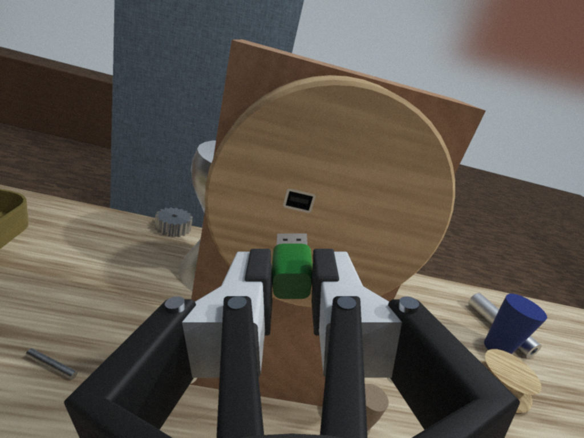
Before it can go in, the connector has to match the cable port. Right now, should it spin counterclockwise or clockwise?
clockwise

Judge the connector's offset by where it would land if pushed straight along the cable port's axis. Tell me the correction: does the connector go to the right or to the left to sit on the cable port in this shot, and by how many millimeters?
To the right, 3.5 millimeters
